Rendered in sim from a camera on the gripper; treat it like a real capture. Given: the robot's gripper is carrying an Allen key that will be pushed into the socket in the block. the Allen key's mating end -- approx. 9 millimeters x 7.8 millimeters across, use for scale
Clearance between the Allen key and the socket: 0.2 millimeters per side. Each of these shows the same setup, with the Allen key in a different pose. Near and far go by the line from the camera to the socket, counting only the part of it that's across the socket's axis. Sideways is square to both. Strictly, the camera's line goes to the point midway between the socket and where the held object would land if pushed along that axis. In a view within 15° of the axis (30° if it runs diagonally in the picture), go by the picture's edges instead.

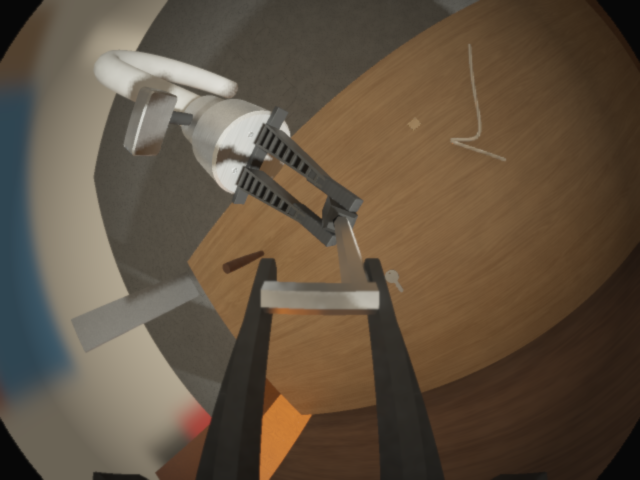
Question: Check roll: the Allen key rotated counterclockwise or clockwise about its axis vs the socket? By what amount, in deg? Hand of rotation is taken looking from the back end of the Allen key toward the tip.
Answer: counterclockwise, 20.5°

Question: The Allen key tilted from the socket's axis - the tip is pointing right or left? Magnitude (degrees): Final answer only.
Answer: right, 1.0°

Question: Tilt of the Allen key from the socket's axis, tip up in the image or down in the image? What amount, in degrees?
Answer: up, 2.0°
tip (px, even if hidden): (341, 222)
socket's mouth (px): (340, 222)

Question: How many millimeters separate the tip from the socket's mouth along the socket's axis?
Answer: Hard to tell when looking along the axis: probably 0 to 15 mm. A look from the side would settle it.

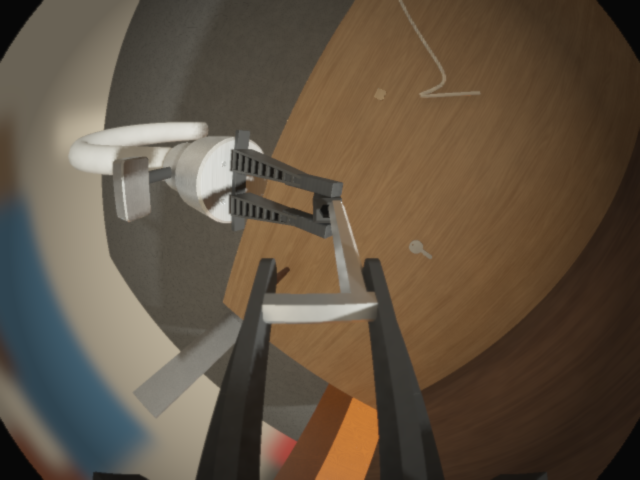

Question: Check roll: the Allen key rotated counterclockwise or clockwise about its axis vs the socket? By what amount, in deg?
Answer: clockwise, 0.5°

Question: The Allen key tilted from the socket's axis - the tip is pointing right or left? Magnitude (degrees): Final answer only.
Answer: left, 1.4°

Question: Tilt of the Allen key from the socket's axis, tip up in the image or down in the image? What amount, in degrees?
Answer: up, 12.5°
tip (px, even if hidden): (336, 206)
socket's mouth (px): (326, 211)

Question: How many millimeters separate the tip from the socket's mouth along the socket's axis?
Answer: Hard to tell when looking along the axis: probably 4 to 19 mm. A look from the side would settle it.

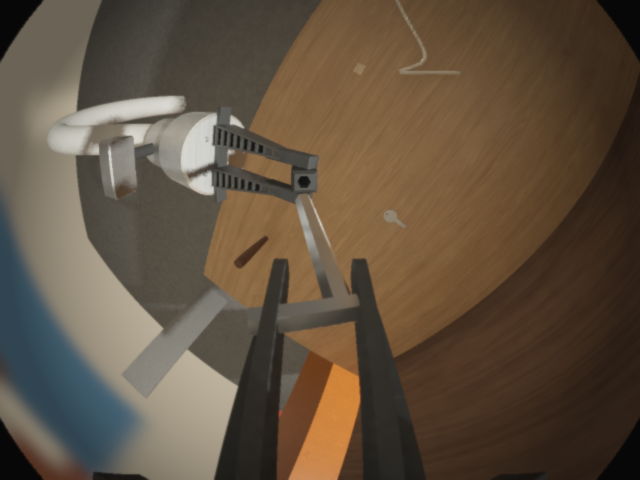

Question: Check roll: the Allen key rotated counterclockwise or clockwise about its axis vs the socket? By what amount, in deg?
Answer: counterclockwise, 0.8°

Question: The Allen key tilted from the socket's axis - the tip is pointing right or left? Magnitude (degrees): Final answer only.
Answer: left, 6.6°

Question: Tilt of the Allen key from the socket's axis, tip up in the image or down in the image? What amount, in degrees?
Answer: up, 9.4°
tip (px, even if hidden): (302, 199)
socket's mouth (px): (303, 182)

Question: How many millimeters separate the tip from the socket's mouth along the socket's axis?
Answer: Hard to tell when looking along the axis: probably 24 to 41 mm. A look from the side would settle it.

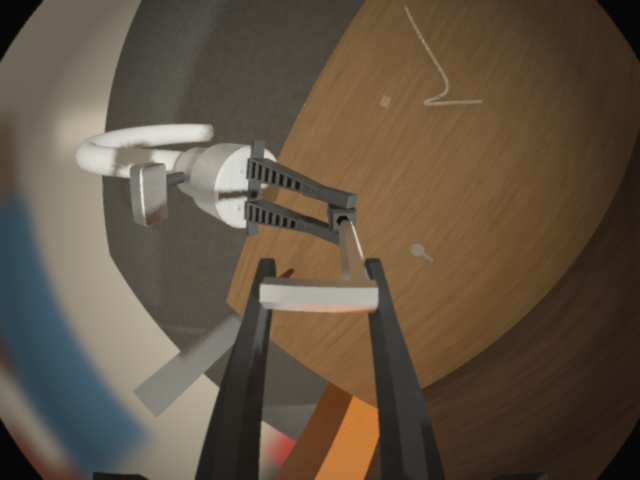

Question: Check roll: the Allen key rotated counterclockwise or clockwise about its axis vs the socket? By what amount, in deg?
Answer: 0.0°

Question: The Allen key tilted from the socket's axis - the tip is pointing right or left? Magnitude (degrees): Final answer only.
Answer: right, 3.6°

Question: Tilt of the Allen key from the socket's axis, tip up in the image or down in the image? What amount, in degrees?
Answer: 0.0°
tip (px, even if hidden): (346, 226)
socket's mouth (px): (342, 221)

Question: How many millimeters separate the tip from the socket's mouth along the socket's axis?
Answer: Hard to tell when looking along the axis: probably 14 to 30 mm. A look from the side would settle it.

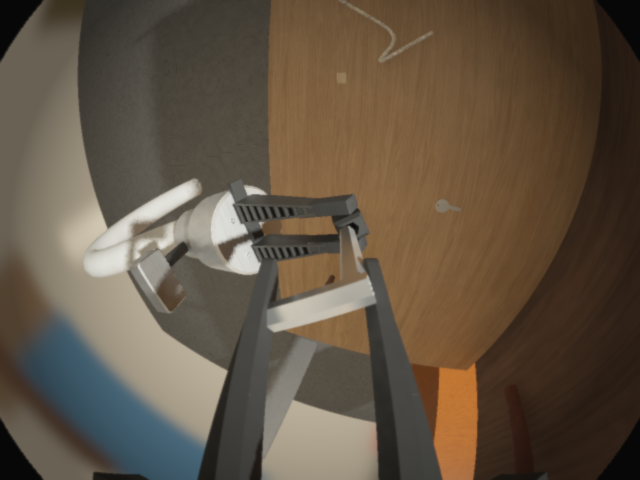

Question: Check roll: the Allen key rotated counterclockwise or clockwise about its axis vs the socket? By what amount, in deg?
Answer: clockwise, 3.8°

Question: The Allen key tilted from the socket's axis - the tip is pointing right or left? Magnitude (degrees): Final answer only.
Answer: right, 2.7°

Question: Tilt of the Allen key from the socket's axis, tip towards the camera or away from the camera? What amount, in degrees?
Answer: away, 6.3°
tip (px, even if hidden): (346, 232)
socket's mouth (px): (351, 229)
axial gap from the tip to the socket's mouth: 0.8 mm

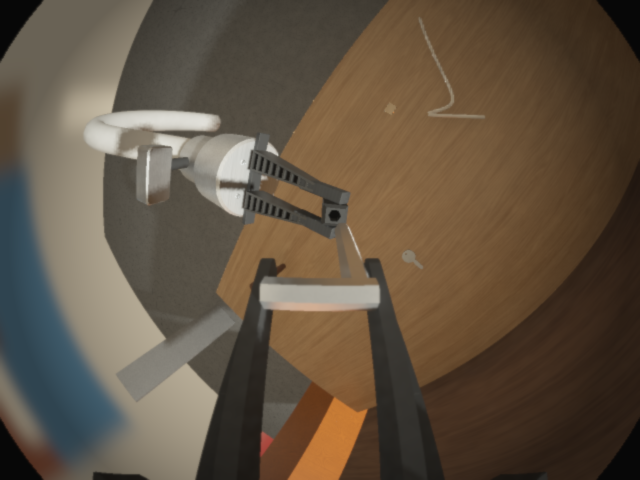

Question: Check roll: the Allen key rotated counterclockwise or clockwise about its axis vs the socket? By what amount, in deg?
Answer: counterclockwise, 5.4°

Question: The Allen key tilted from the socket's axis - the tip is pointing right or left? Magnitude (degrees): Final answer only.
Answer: right, 1.2°

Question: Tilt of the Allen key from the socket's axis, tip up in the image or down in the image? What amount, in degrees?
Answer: down, 1.2°
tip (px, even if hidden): (342, 229)
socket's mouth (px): (334, 215)

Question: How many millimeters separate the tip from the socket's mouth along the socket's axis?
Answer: Hard to tell when looking along the axis: probably 24 to 41 mm. A look from the side would settle it.

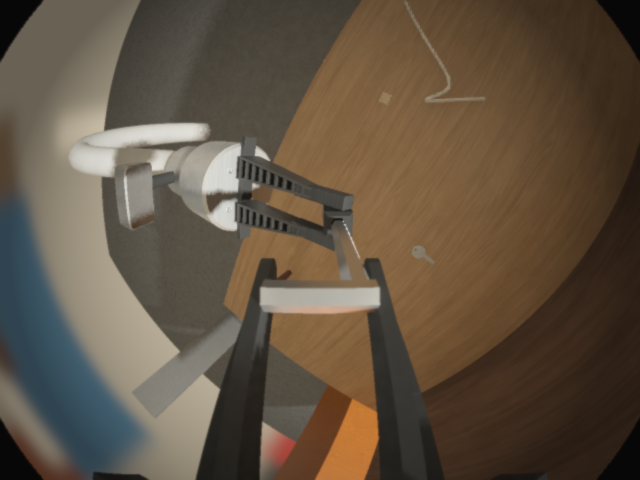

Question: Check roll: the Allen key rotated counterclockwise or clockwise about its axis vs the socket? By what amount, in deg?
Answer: 0.0°

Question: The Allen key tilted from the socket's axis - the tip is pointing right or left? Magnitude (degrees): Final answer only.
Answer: 0.0°

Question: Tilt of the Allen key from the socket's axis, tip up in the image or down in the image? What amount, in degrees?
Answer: 0.0°
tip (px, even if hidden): (338, 226)
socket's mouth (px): (338, 224)

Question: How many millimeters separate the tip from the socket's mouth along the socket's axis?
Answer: Hard to tell when looking along the axis: probably 0 to 14 mm. A look from the side would settle it.

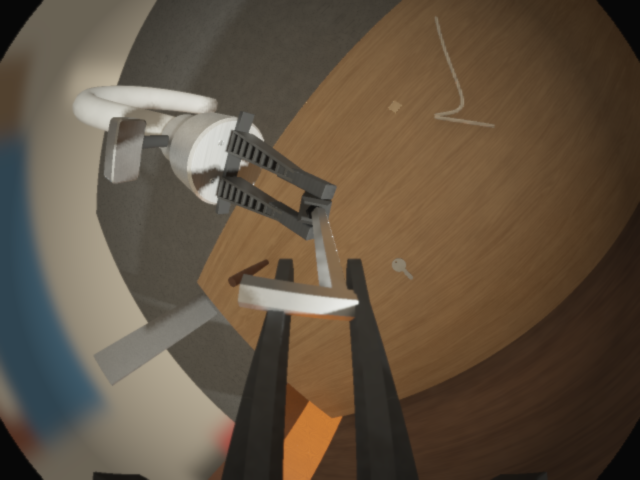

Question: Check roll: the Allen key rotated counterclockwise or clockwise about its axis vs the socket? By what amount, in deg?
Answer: clockwise, 1.1°

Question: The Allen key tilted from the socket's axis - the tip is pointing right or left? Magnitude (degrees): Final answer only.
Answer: left, 4.0°

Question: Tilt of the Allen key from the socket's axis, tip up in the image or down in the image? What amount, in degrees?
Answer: up, 8.0°
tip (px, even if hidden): (319, 213)
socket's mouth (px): (313, 212)

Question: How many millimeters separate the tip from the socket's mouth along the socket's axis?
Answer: Hard to tell when looking along the axis: probably 0 to 10 mm. A look from the side would settle it.
